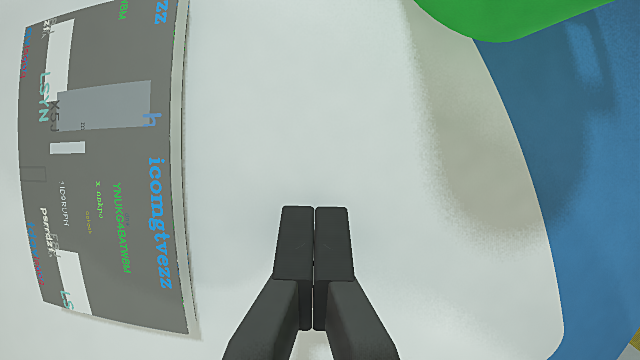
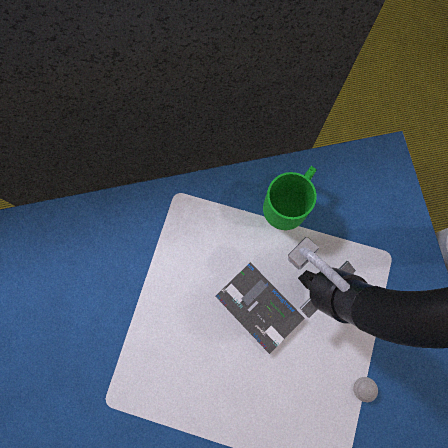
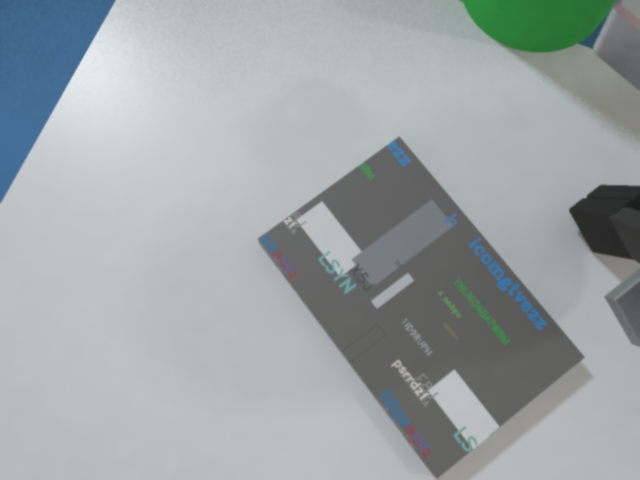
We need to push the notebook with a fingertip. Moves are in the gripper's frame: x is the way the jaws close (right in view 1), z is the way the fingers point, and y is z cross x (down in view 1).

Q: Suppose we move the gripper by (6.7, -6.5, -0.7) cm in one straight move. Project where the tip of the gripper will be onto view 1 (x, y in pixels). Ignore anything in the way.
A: (549, 78)

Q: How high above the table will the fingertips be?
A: 3.8 cm

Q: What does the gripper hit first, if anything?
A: Nothing
